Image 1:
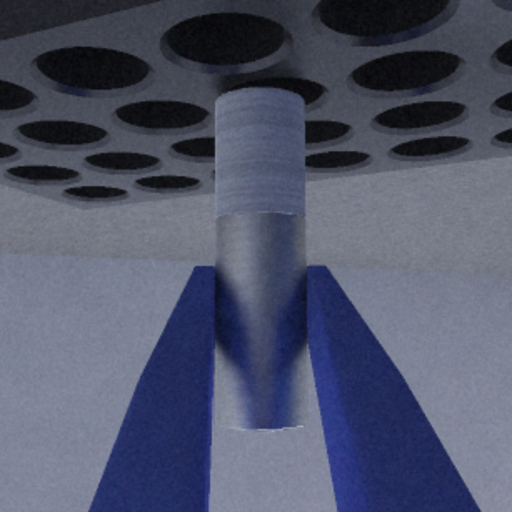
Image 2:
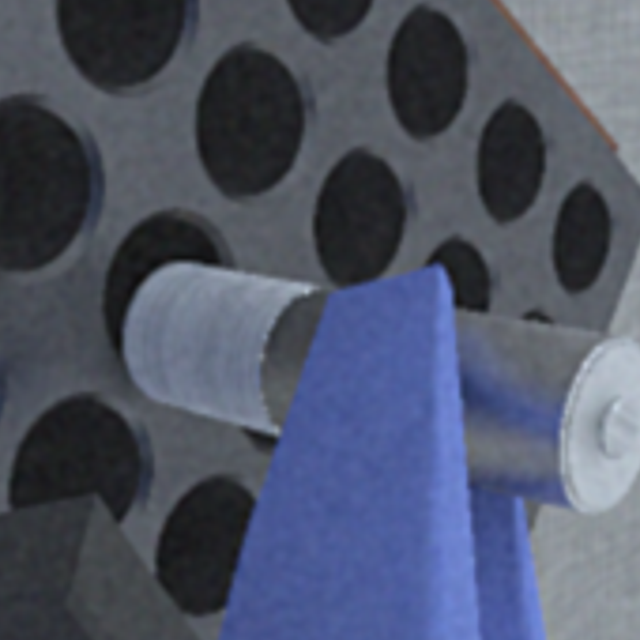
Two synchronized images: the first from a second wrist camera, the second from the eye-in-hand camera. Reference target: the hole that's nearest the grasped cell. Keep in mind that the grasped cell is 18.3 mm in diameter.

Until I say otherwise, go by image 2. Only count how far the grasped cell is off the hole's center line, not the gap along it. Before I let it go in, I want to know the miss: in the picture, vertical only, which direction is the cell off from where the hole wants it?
Down
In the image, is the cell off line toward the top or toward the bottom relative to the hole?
Toward the bottom
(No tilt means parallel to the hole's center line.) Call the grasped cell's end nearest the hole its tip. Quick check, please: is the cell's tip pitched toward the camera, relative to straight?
Yes
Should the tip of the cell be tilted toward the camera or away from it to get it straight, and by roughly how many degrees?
Away from the camera, 2°
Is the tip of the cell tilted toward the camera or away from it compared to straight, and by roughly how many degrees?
Toward the camera, 2°
